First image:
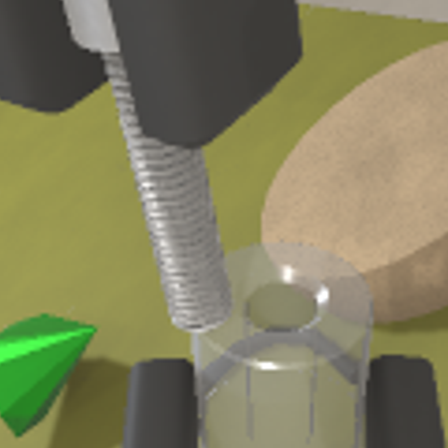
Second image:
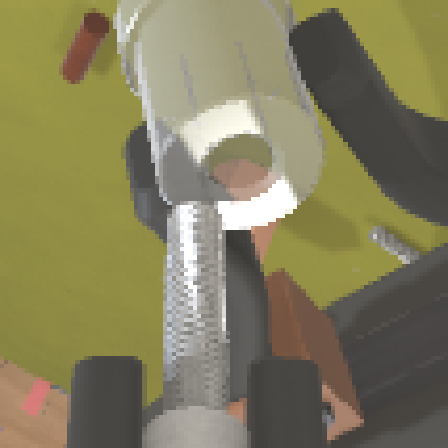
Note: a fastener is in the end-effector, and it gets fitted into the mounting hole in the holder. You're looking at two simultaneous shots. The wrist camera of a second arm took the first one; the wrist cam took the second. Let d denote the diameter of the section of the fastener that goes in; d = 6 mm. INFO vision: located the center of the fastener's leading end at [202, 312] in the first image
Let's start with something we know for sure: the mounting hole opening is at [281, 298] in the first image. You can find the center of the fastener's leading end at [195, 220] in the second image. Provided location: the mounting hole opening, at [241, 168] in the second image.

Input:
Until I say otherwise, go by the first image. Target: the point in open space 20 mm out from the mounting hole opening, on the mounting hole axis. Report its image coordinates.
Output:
[282, 114]

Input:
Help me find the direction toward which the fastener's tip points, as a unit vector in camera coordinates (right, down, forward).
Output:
[0.13, 0.74, 0.66]

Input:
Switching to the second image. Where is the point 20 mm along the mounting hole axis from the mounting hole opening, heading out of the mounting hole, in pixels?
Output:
[280, 312]

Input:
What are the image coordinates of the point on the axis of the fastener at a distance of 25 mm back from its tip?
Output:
[195, 413]

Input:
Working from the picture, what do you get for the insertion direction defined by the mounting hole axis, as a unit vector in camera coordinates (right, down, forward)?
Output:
[-0.13, -0.74, 0.66]

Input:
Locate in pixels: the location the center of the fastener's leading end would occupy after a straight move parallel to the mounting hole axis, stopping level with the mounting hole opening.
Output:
[194, 217]

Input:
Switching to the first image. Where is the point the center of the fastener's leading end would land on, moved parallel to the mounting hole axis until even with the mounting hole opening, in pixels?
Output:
[202, 316]

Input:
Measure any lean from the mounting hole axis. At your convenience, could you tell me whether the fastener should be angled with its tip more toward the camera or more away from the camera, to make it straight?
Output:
Away

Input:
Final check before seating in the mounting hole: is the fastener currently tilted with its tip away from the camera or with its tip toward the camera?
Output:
It is tilted with its tip 4° toward the camera.

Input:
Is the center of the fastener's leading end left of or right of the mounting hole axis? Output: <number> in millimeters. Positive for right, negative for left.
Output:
-7.3

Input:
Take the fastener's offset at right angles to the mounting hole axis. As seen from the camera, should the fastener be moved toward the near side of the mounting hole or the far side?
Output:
far

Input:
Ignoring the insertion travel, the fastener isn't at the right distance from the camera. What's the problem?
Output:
It's too close to the camera.
